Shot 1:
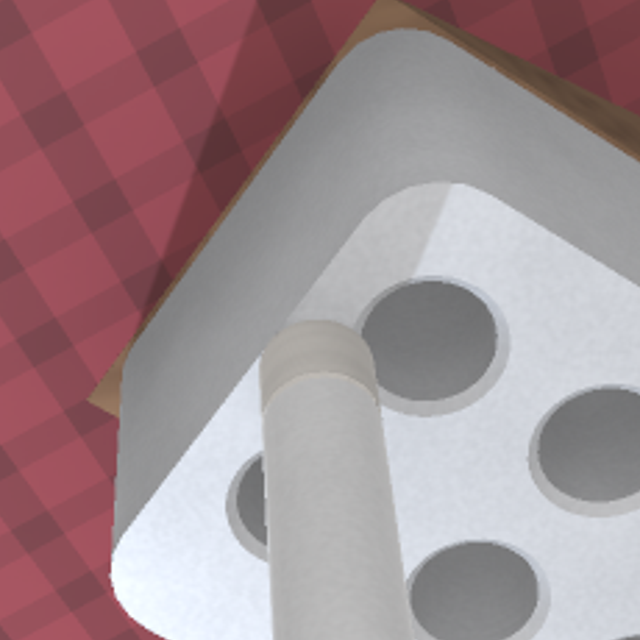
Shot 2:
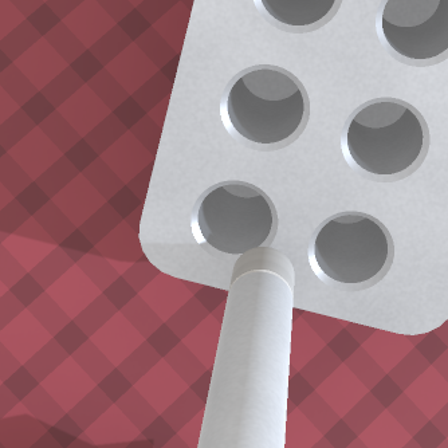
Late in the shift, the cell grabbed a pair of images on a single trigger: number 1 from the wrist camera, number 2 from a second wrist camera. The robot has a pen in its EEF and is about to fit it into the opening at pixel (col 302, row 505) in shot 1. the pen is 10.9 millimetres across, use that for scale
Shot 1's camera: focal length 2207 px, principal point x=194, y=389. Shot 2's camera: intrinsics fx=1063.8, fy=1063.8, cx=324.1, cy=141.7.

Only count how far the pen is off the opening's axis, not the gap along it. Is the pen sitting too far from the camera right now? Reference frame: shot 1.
No

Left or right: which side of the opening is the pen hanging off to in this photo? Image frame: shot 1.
right

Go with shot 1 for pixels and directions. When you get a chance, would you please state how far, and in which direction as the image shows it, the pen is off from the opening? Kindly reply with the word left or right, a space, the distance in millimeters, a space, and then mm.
right 2.4 mm
